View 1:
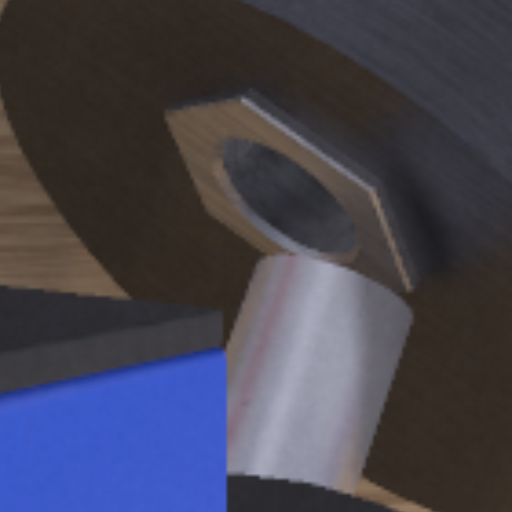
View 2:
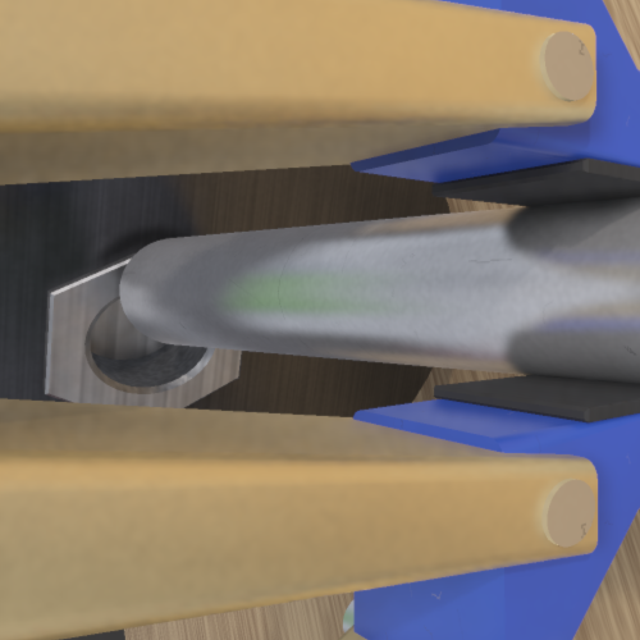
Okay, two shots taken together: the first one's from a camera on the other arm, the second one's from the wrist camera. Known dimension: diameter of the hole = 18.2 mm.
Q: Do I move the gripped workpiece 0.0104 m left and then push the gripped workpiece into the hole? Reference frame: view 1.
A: Not yet. Swing the gripped workpiece's back end 18.0 degrees left and 4.1 degrees to the near side, pivoting on its tip. Then make that move, and guide it straight in.
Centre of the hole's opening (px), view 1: (283, 202)
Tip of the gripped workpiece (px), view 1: (333, 292)
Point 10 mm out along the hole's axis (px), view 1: (231, 266)
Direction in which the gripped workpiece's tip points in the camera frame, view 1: [0.37, -0.86, 0.36]
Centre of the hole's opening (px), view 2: (155, 340)
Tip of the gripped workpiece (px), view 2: (180, 291)
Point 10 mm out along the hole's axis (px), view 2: (174, 361)
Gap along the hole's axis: 0.0046 m
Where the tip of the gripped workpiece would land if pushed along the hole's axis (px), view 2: (171, 283)
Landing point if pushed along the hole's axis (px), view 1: (357, 263)

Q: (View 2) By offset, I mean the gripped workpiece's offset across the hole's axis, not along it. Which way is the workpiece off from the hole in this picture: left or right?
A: right
